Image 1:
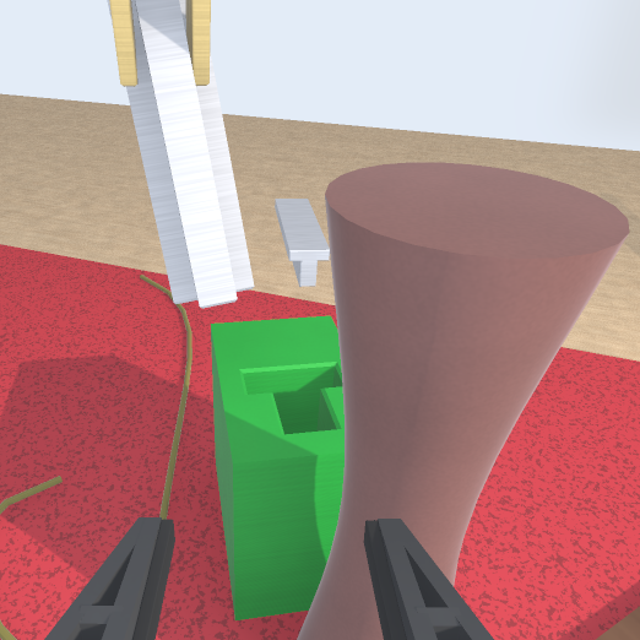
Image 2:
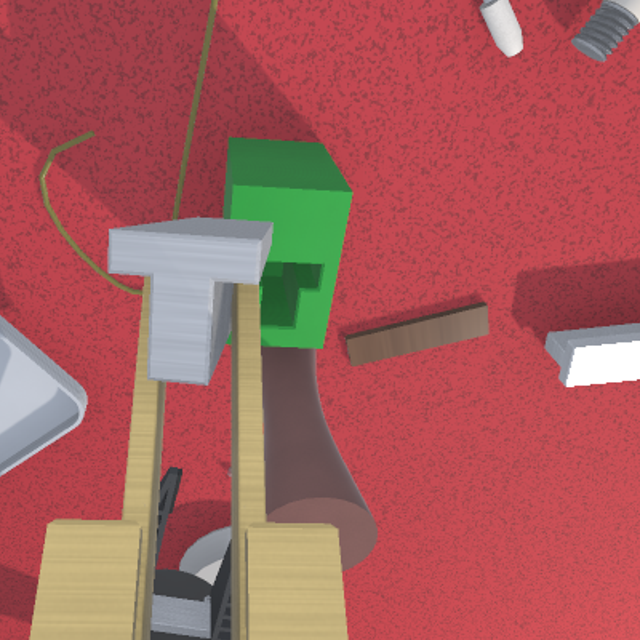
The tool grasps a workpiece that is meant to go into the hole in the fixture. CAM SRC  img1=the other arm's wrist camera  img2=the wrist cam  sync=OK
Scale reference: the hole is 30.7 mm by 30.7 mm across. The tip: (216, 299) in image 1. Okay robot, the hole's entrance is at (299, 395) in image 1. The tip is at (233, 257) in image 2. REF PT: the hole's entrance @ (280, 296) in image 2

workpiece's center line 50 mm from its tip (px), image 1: (182, 136)
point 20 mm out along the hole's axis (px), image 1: (303, 340)
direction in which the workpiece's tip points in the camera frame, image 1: [0.18, 0.96, 0.22]
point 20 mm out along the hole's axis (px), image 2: (285, 321)
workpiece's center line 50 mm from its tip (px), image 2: (217, 273)
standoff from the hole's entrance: 20.6 mm
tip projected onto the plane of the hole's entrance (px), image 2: (231, 234)
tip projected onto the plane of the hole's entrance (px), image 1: (217, 353)
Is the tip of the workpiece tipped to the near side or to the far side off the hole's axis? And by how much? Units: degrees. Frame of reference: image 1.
near side, 19°
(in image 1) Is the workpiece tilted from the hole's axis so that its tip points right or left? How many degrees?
right, 11°
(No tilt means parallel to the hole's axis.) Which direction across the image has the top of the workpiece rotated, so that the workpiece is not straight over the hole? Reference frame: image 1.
Left
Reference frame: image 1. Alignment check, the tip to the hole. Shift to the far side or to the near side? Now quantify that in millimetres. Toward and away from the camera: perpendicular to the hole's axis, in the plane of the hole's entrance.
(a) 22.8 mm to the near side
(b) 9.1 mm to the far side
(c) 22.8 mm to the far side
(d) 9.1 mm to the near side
a
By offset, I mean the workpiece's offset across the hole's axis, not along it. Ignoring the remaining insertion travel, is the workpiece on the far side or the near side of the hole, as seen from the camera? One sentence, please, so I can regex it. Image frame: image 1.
It is on the far side.
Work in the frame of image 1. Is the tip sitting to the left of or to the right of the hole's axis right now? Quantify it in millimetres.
left, 26.3 mm
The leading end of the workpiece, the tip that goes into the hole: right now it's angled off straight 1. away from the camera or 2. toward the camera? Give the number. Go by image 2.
1
